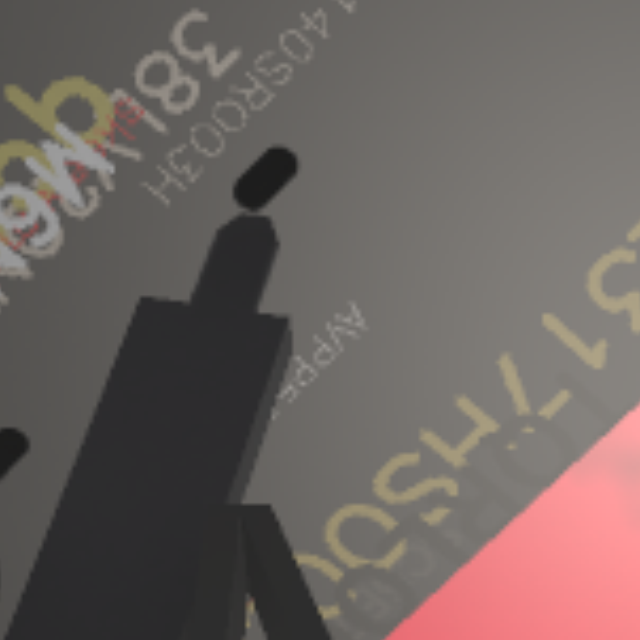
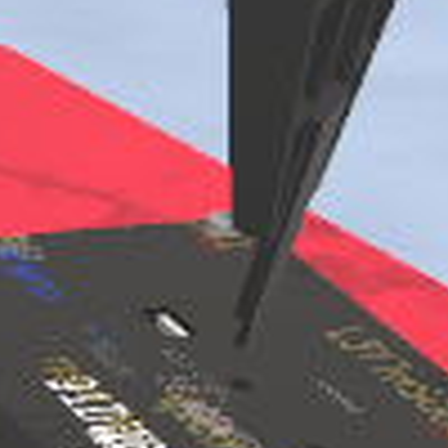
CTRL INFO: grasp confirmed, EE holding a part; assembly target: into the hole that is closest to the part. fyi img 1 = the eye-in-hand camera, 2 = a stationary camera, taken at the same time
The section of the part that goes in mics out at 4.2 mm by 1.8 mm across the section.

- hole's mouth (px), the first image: (265, 178)
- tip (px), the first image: (255, 219)
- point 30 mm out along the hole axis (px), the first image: (301, 392)
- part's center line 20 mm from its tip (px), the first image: (167, 460)
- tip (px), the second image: (240, 345)
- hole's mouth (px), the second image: (239, 383)
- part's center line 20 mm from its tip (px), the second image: (275, 247)
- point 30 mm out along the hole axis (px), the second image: (250, 181)
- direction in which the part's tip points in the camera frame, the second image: [-0.24, 0.66, 0.71]
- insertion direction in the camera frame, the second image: [-0.05, 0.93, 0.36]
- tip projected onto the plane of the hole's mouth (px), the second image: (238, 386)
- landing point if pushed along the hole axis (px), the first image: (249, 182)
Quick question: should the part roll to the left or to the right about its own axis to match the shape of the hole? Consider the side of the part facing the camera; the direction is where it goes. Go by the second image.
right
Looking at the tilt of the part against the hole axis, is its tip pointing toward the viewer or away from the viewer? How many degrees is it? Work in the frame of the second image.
26 degrees away
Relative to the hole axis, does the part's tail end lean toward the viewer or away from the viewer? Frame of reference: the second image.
toward
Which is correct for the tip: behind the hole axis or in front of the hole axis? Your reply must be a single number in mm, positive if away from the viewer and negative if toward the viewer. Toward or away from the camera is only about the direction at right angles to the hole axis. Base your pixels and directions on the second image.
-1.0
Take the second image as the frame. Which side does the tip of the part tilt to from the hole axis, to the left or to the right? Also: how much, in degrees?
12 degrees left
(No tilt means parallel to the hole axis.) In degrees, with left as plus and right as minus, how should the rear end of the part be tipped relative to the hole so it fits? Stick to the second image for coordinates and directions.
+12°
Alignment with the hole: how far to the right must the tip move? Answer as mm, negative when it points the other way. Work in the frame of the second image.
+0.2
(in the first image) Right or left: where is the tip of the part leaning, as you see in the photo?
right
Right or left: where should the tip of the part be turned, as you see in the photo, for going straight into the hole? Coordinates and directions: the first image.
left
